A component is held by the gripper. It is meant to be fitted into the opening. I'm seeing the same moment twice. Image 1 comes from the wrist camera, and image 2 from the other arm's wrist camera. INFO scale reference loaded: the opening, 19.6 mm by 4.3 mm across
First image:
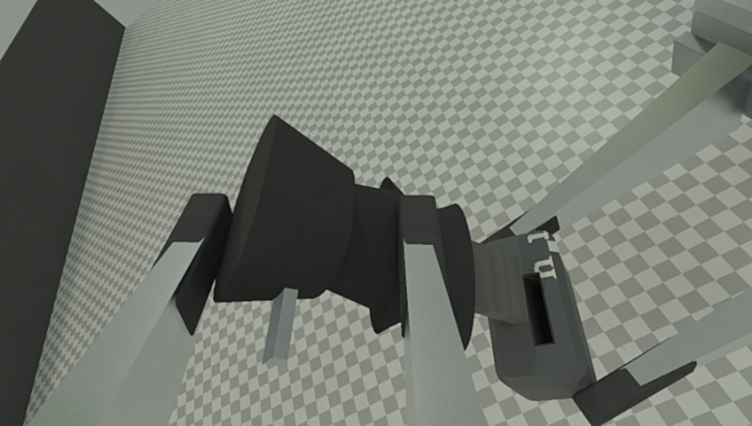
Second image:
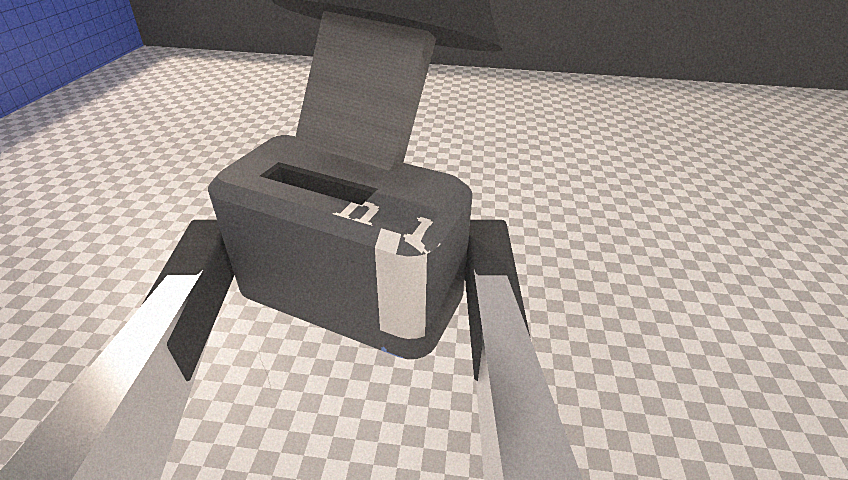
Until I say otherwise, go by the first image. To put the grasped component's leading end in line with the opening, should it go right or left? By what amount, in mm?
3.2 mm right
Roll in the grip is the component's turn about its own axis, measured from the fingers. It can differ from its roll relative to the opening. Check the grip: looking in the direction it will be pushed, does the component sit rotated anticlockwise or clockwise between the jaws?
It sits rotated clockwise between the jaws.
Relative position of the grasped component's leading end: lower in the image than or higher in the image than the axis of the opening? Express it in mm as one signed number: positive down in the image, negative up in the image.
-4.3
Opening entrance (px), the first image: (537, 307)
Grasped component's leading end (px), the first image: (519, 289)
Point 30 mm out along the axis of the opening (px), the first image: (510, 267)
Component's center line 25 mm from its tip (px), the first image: (447, 267)
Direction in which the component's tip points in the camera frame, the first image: [0.87, 0.30, 0.39]
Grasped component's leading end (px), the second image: (346, 157)
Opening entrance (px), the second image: (317, 182)
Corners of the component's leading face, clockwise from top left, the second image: (296, 142), (308, 144), (398, 171), (388, 170)
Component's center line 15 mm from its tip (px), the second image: (368, 67)
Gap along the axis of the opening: 4.4 mm
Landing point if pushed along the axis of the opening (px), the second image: (348, 179)
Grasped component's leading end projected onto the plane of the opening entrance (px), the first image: (522, 295)
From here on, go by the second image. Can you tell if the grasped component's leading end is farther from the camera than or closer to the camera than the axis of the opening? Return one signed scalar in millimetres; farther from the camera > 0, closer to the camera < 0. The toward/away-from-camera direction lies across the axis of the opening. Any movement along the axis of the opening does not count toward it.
0.0
